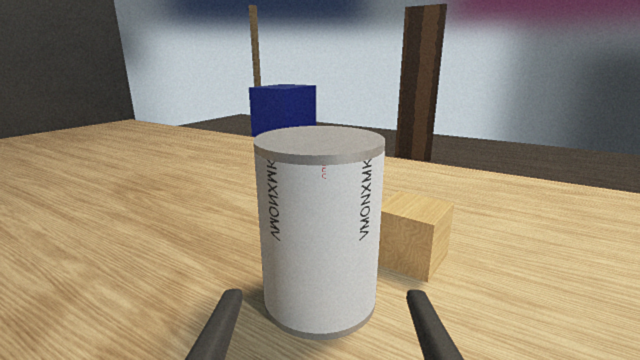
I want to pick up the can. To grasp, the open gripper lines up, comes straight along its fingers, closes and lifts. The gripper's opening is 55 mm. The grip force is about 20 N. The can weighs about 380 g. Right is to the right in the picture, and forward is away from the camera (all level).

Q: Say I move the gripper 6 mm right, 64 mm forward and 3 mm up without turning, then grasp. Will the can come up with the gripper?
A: No

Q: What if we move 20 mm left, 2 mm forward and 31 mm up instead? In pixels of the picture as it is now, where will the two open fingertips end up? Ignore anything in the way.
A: (172, 207) and (348, 207)

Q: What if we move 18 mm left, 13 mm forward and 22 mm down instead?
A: (208, 320) and (348, 321)

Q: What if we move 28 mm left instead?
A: (159, 295) and (322, 295)

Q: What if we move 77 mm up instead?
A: (219, 52) and (429, 51)

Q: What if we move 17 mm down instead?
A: (246, 334) and (402, 335)

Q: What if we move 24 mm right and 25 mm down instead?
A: (314, 352) and (467, 353)
